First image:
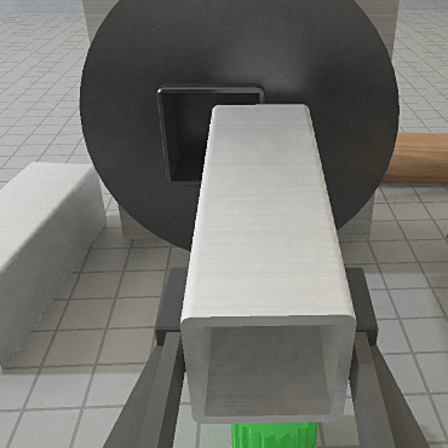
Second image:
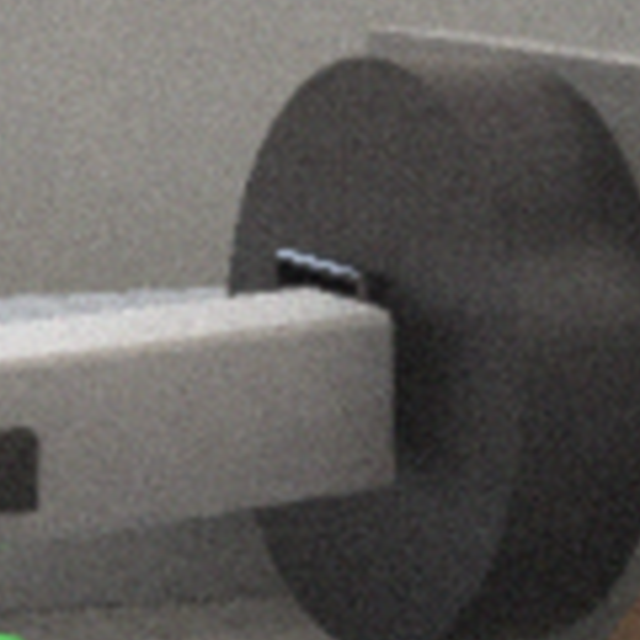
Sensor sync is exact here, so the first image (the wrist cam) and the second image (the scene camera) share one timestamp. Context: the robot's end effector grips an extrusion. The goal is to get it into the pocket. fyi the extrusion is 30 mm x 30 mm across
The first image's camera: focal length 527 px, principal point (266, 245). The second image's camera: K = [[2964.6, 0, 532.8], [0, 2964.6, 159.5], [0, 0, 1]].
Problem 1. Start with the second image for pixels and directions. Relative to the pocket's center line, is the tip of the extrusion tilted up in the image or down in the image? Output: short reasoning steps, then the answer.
Tip at (346, 385)
50 mm back along its center line: (80, 422)
If it were straight, that would be at (77, 401)
The difference has a component of 21.7 px down in the image
At about 6.19 px/mm, that's 21.7 / 6.19 = 3.5 mm
Its rear end leans asin(3.5 / 50) = 4° that way, so its tip points up in the image
So: Up
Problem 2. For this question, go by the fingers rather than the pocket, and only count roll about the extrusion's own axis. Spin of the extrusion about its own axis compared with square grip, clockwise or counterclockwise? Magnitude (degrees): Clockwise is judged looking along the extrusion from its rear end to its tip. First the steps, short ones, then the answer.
Across its tip, its midline runs from (345, 299) to (348, 471)
Square in the fingers, that would run from (345, 299) to (348, 471)
So it's rolled about 0°
So: 0°
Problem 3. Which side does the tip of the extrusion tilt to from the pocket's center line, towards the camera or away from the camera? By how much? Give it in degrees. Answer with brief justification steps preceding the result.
If it were straight, the extrusion would be seen about 61° from end-on
It's seen about 60° from end-on
Its rear end leans 61 - 60 = 1° towards the camera, so its tip points away from the camera
So: 1° away
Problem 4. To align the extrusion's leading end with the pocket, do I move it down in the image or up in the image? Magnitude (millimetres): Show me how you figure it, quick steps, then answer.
Tip at (346, 385), pocket at (312, 355)
Gap along the axis ≈ 1.6 mm
Pushed straight in, it lands at (355, 385)
Its miss has a component of 32.0 px down in the image
Scale that way ≈ 5.77 px/mm
Offset = 32.0 / 5.77 = 5.5 mm
So: 5.5 mm up
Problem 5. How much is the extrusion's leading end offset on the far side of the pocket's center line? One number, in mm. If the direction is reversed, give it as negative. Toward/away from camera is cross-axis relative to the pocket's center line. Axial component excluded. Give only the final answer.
-14.7
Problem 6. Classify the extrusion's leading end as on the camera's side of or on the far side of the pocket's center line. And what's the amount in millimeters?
14.7 mm to the camera's side
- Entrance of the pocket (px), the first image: (213, 139)
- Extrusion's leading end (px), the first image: (261, 149)
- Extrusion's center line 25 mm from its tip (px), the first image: (262, 188)
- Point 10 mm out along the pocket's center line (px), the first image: (210, 151)
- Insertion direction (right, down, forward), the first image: [0.00, -0.54, 0.84]
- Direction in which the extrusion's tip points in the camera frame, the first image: [-0.02, -0.60, 0.80]
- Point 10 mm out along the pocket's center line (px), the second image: (262, 357)
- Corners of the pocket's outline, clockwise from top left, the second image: (275, 258), (358, 281), (351, 456), (268, 424)
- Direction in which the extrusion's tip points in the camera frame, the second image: [0.83, -0.08, 0.55]
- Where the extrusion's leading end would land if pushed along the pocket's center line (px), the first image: (261, 147)
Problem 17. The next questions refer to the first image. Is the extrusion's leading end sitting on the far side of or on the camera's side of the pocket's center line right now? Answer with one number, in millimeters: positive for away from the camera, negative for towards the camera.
0.4
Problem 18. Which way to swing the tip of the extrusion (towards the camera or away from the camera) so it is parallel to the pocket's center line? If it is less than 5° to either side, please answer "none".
none
